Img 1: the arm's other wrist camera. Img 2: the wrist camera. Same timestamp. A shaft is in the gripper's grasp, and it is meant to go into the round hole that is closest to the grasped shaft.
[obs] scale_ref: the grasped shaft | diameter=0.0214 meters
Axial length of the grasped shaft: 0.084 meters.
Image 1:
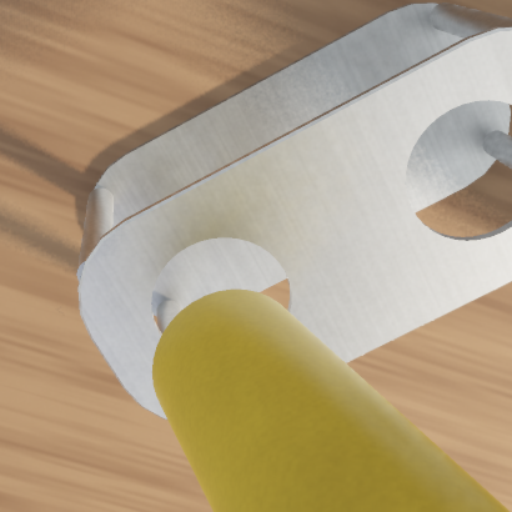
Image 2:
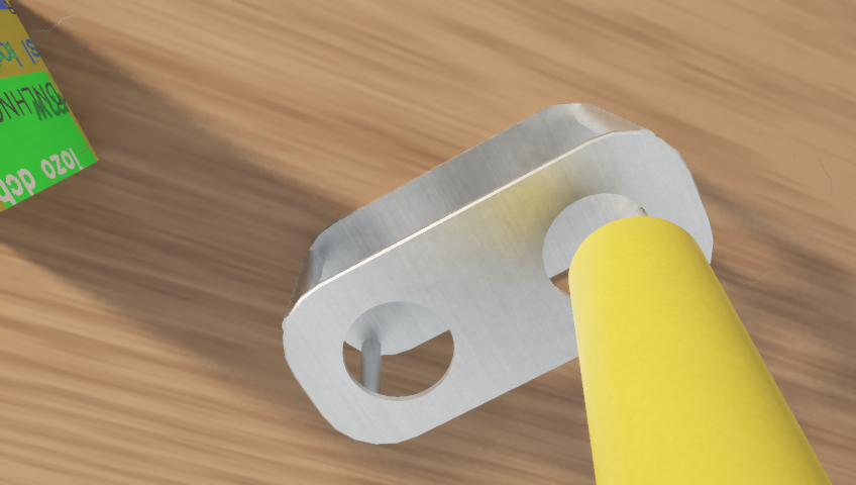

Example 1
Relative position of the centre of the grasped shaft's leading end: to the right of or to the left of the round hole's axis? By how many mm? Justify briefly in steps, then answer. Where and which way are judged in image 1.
Leading end at [225, 359], round hole at [221, 303]
Gap along the axis ≈ 14.4 mm
Pushed straight in, it lands at [214, 312]
Its miss has a component of 8.9 px to the left
Scale that way ≈ 6.51 px/mm
Offset = 8.9 / 6.51 = 1.4 mm
Final answer: 1.4 mm left
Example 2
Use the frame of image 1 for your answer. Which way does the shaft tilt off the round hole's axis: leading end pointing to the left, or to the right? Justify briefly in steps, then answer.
Leading end at [225, 359]
30 mm back along its center line: [311, 472]
If it were straight, that would be at [258, 505]
The difference has a component of 59.4 px to the right
At about 9.77 px/mm, that's 59.4 / 9.77 = 6.1 mm
Its rear end leans asin(6.1 / 30) = 12° that way, so its leading end points to the left
Final answer: left
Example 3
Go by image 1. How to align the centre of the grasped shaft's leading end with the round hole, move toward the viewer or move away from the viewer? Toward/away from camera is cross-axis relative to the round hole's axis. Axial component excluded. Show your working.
Image 1: leading end at [225, 359], round hole at [221, 303]
Image 2: leading end at [634, 271], round hole at [600, 249]
Let g be the gap along the axis, d the offset away from image 1's camera, and s the offset to the right in image 1
s ≈ -1.4 mm
In image 1 it looks 7.5 mm out along the axis: 0.45 g + 0.89 d + 0.01 s = 7.5
In image 2 it looks 6.2 mm out along the axis: 0.45 g - 0.77 d - 0.45 s = 6.2
Solving: g = 14.4 mm, d = 1.2 mm
Final answer: toward
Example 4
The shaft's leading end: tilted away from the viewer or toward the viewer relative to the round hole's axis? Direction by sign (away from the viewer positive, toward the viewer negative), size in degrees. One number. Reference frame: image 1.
+4
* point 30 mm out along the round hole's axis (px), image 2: [664, 321]
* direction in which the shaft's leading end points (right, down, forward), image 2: [0.12, -0.43, 0.89]
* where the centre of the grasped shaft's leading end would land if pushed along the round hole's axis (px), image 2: [606, 242]
